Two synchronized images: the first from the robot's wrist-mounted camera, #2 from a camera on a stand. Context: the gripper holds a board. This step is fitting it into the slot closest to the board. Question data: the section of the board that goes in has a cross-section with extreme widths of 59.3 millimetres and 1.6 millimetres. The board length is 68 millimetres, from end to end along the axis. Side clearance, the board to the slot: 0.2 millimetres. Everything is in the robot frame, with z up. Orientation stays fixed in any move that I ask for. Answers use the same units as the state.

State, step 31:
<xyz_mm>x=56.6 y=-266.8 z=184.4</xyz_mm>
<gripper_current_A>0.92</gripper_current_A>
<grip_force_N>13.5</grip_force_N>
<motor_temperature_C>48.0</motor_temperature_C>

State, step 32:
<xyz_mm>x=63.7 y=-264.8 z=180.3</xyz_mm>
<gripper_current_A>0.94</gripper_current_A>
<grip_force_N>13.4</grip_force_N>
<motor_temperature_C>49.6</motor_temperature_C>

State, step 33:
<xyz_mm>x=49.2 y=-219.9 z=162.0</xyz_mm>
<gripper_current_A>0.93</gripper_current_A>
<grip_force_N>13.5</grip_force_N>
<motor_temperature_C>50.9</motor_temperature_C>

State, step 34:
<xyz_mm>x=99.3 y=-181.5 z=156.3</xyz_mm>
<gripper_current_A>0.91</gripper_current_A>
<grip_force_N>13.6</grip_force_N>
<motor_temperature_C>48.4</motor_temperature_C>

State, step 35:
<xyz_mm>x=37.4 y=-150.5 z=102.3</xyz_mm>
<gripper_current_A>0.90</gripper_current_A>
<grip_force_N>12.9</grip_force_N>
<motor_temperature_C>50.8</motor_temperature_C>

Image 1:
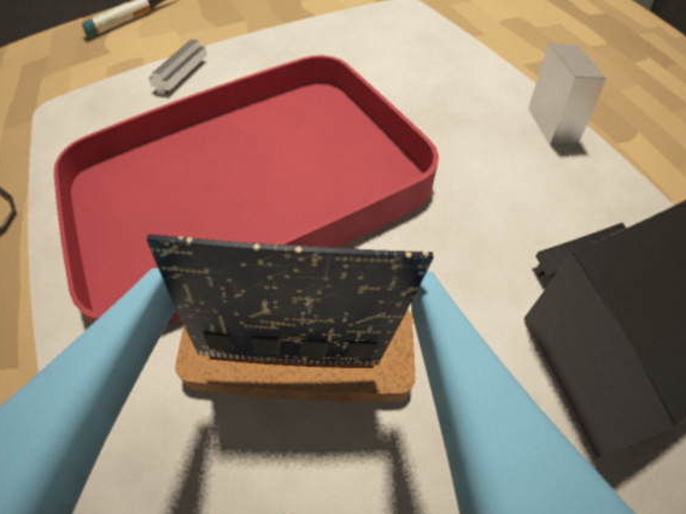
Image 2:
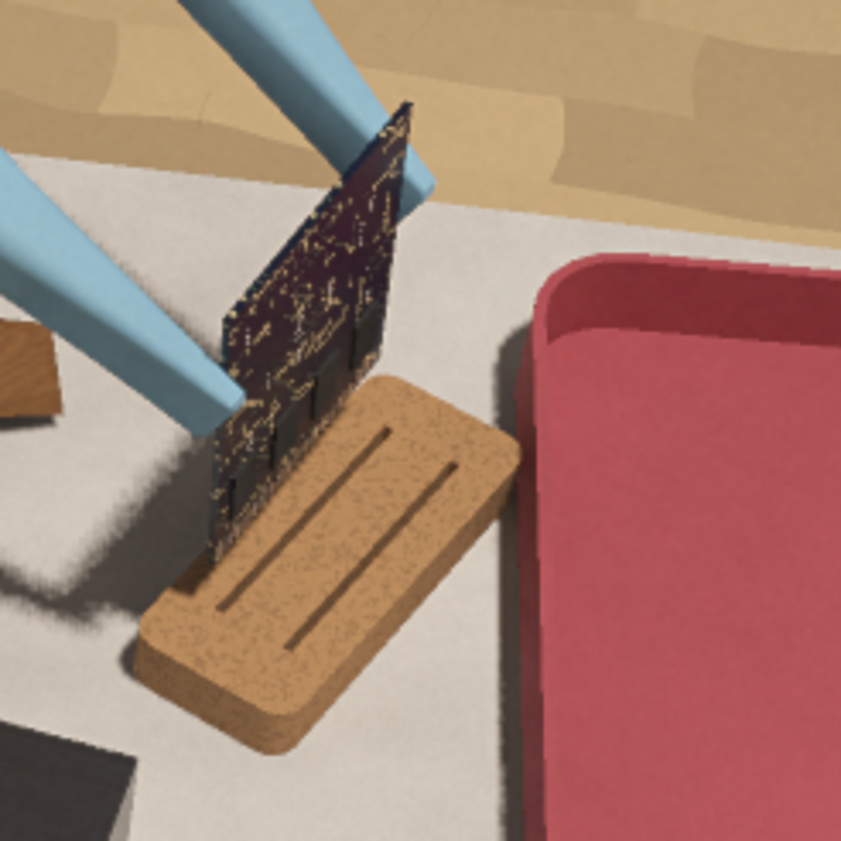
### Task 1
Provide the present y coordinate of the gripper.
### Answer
-150.5
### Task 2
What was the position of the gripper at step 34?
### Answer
x=99.3 y=-181.5 z=156.3
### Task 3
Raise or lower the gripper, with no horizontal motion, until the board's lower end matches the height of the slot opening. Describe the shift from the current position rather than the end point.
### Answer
x=0.0 y=0.0 z=-14.0
